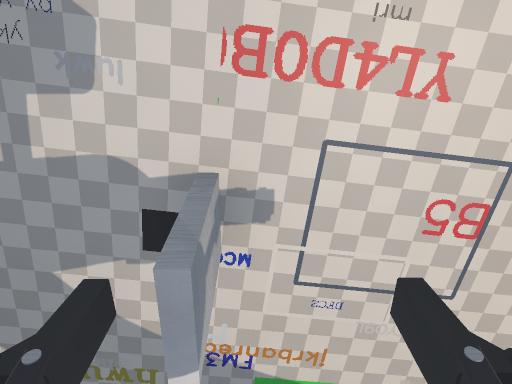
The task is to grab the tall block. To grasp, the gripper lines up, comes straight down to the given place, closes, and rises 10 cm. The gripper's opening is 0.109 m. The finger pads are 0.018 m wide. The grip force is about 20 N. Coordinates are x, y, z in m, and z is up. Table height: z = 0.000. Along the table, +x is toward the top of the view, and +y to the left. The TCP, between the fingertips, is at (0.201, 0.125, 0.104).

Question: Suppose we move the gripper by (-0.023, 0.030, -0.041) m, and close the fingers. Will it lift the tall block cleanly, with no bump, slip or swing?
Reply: Yes.

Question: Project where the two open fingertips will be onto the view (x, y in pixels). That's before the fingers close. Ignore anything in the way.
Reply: (94, 279) and (299, 279)

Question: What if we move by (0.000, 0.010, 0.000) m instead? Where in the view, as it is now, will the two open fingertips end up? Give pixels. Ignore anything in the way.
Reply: (88, 297) and (368, 296)

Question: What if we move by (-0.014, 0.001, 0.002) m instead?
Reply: (115, 330) and (387, 329)

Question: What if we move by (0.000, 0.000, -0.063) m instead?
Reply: (157, 220) and (349, 220)

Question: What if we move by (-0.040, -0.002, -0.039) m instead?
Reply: (157, 306) and (355, 305)
